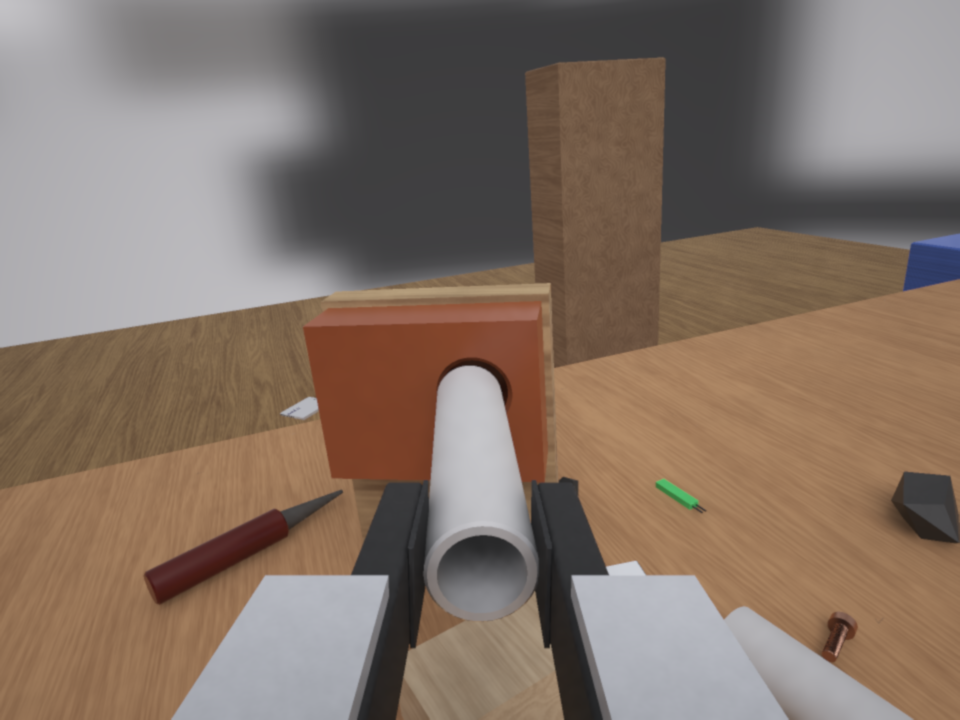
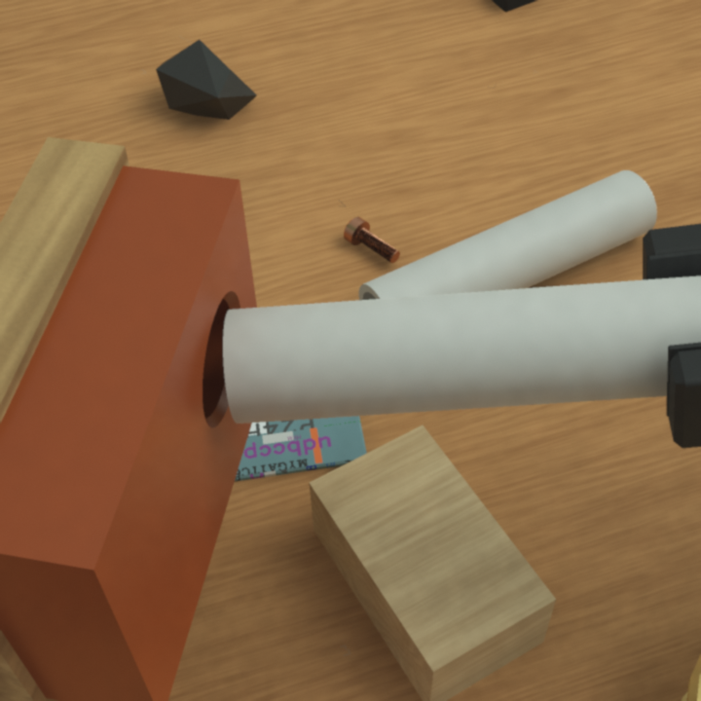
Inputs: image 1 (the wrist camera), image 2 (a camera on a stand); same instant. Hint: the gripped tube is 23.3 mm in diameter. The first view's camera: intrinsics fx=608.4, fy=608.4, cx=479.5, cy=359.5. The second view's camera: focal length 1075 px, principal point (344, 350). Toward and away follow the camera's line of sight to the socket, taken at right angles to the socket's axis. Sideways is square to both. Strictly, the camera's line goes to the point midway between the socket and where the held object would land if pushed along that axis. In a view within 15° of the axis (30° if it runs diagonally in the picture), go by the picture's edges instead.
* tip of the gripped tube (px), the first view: (469, 396)
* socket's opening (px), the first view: (474, 393)
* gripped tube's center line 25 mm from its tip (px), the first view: (471, 422)
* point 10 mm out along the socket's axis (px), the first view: (469, 404)
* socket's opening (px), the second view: (223, 359)
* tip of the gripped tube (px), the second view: (234, 366)
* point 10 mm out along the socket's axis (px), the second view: (270, 366)
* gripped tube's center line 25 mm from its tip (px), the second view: (356, 358)
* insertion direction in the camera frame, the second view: [-0.98, -0.14, 0.14]
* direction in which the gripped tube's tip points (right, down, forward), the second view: [-1.00, 0.07, 0.07]
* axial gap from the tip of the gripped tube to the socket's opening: 2.7 mm
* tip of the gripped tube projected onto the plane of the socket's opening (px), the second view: (221, 364)
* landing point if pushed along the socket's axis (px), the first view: (470, 393)

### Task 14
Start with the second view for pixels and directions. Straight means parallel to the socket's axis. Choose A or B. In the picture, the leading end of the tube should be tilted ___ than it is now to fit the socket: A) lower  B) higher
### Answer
B

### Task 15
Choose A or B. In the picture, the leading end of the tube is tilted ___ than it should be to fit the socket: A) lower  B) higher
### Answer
A

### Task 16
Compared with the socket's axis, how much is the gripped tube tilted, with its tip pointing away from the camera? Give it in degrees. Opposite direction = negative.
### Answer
-4

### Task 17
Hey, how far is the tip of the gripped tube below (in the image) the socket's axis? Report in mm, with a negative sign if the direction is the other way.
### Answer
1.1

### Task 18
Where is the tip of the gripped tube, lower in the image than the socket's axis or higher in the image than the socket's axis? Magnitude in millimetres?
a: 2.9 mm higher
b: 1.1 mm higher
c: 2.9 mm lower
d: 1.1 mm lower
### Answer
d

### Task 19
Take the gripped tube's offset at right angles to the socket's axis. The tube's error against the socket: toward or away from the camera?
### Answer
Toward

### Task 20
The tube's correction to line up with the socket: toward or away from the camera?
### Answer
Away
